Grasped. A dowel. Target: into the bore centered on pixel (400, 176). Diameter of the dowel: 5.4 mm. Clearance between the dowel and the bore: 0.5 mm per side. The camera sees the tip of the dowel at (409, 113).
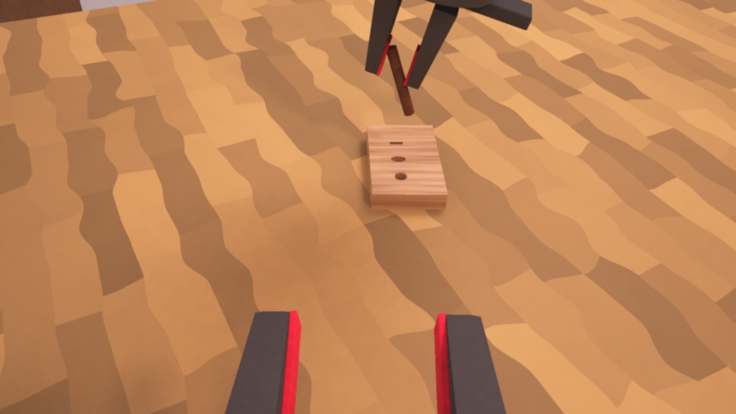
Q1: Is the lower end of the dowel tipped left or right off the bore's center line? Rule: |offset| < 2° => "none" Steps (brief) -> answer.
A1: Lower end at (409, 113)
30 mm back along its center line: (394, 59)
If it were straight, that would be at (415, 58)
The difference has a component of 20.5 px left
At about 2.12 px/mm, that's 20.5 / 2.12 = 9.7 mm
Its back end leans asin(9.7 / 30) = 19° that way, so its lower end points right
Answer: Right
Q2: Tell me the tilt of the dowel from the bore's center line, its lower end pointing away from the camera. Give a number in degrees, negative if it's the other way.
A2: 0
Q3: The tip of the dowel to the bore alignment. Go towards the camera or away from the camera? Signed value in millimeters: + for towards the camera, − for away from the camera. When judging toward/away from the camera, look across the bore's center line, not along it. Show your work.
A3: Lower end at (409, 113), bore at (400, 176)
Gap along the axis ≈ 32.8 mm
Pushed straight in, it lands at (403, 165)
Its miss has a component of 11.0 px away from the camera
Scale that way ≈ 1.14 px/mm
Offset = 11.0 / 1.14 = 9.6 mm
Answer: 9.6
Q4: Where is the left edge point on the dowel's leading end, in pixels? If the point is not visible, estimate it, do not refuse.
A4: (404, 114)
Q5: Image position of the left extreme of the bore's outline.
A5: (394, 175)
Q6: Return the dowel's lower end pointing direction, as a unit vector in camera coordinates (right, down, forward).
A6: [0.28, 0.75, 0.60]
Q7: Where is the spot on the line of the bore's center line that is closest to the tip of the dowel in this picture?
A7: (406, 123)
